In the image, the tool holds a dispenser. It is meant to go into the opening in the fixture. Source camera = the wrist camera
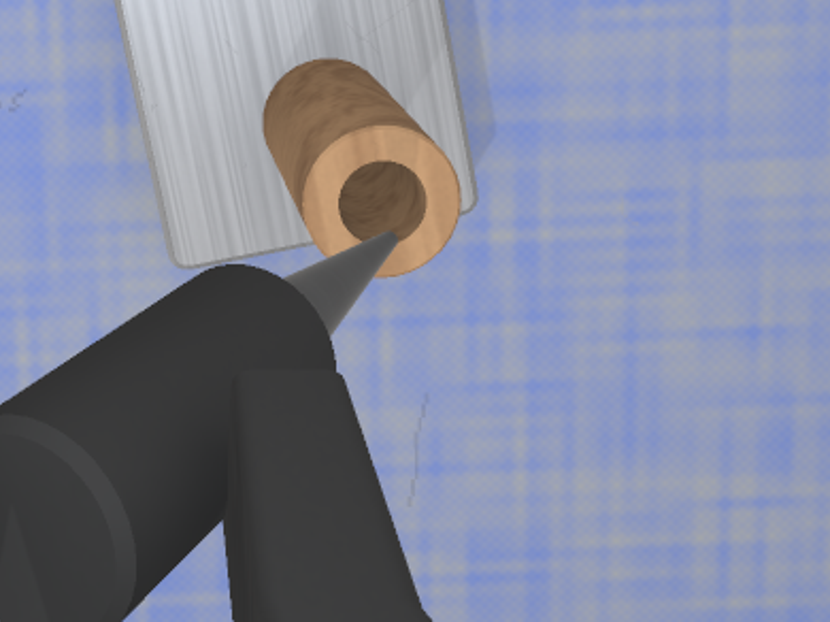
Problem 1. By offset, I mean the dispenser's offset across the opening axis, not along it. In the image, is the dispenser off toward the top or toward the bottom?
Bottom
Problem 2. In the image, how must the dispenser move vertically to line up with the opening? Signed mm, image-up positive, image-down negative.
+3 mm
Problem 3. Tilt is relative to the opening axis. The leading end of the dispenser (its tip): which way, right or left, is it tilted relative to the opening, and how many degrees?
Right, 32°
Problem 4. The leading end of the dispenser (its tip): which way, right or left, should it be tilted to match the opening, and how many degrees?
Left, 32°
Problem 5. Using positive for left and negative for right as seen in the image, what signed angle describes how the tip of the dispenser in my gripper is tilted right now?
-32°
